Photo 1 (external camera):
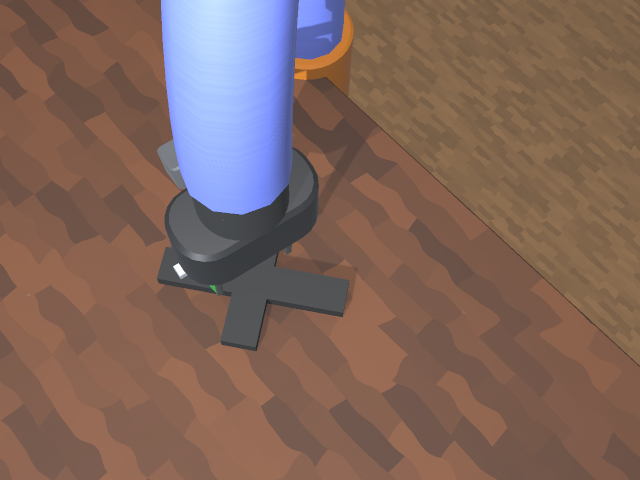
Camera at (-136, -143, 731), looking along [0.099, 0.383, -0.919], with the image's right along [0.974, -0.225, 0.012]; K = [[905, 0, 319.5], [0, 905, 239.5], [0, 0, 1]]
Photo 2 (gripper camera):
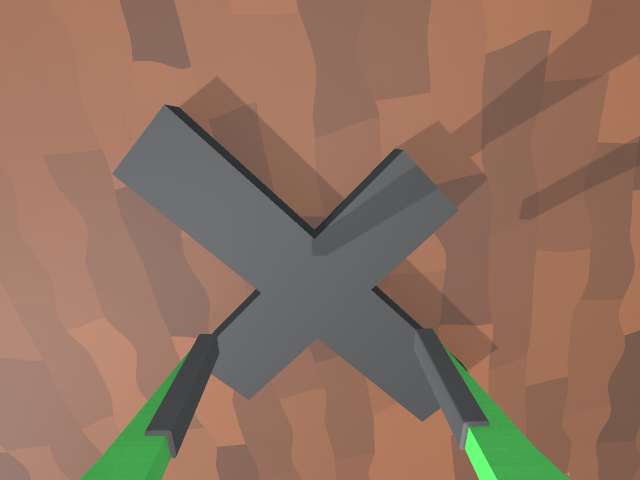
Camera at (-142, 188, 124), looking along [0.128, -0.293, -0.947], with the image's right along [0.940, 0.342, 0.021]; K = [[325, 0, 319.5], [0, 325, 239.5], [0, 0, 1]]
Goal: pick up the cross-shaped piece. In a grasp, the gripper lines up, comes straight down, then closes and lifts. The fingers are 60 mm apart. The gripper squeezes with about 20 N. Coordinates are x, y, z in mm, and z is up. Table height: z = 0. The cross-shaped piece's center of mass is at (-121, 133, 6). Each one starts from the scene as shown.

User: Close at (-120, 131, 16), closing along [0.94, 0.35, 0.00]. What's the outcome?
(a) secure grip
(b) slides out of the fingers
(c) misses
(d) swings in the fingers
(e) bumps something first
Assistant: c

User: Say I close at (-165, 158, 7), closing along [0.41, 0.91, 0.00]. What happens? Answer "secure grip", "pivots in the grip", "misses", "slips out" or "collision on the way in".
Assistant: secure grip

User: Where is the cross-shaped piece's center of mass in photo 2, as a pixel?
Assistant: (316, 284)

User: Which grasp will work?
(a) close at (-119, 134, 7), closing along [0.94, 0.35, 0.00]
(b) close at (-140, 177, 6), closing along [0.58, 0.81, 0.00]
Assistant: (a)

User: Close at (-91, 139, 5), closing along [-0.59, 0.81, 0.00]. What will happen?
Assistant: A finger hits the cross-shaped piece on the way in.
